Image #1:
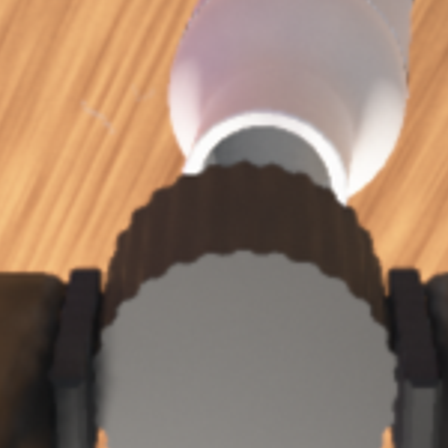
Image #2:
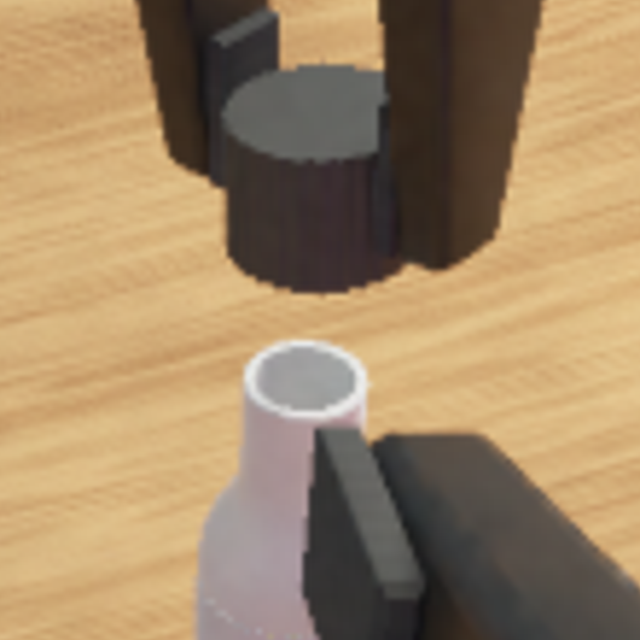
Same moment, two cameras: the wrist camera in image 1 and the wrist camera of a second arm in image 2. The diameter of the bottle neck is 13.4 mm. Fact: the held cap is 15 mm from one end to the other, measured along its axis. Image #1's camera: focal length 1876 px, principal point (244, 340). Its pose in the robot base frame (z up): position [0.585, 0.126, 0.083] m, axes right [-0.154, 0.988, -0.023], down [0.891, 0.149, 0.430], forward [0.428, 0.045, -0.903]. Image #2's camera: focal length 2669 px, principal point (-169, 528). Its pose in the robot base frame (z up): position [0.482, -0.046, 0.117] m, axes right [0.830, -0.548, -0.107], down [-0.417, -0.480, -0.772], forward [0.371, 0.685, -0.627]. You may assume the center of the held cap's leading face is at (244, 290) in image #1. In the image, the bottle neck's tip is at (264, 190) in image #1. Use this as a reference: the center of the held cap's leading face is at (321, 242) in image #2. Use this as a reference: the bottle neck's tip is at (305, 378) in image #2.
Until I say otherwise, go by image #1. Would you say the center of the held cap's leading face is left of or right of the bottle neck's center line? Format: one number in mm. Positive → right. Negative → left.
0.3
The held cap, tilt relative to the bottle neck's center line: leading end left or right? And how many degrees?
Left, 5.6 deg
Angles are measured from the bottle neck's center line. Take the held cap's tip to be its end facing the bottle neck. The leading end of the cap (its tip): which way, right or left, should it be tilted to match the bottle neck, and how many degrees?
Right, 5.6°
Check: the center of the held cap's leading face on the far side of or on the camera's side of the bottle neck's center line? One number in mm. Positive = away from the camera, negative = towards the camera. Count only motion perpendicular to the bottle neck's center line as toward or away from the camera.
1.3
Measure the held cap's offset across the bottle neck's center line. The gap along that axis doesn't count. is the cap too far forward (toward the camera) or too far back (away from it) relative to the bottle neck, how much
too far back, 1.3 mm
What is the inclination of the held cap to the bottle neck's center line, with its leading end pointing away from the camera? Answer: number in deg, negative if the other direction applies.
-0.9
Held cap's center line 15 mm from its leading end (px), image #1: (244, 388)
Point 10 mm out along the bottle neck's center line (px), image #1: (253, 235)
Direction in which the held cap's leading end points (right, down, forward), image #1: [0.00, -0.45, 0.89]
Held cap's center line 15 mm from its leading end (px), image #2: (322, 114)
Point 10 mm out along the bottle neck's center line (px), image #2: (309, 305)
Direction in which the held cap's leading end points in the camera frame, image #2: [0.11, 0.79, 0.60]
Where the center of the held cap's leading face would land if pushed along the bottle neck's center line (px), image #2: (313, 372)
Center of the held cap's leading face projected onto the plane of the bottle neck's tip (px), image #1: (264, 206)
